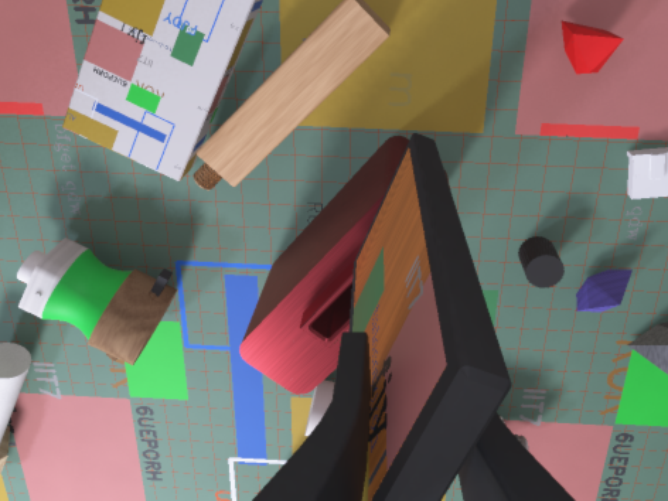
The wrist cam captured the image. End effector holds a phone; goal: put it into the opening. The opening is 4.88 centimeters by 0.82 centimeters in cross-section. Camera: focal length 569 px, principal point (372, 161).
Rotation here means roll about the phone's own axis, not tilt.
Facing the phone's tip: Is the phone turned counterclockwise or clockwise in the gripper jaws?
Counterclockwise
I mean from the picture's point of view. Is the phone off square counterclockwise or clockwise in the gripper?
Clockwise
